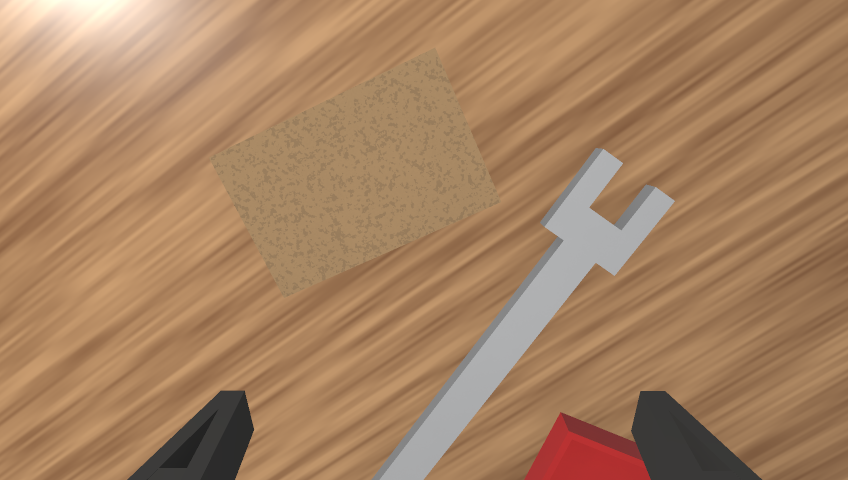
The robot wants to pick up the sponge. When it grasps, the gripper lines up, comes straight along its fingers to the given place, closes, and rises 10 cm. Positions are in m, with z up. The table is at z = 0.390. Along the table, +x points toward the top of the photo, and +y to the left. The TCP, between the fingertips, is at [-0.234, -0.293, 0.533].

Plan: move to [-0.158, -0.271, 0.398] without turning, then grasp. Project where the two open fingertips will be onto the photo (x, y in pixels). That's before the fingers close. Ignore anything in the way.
[298, 85] and [480, 82]

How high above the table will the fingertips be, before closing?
0.008 m

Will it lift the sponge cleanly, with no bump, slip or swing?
No.

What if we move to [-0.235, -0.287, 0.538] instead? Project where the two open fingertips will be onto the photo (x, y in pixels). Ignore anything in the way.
[212, 426] and [615, 428]

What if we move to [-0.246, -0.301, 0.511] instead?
[316, 404] and [632, 404]

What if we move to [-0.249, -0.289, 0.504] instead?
[279, 398] and [575, 398]

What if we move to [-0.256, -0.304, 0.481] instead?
[348, 381] and [601, 381]

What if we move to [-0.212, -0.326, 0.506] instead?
[410, 273] and [735, 271]

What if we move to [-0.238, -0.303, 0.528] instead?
[304, 414] and [673, 415]

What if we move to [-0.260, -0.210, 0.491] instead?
[37, 406] and [296, 407]
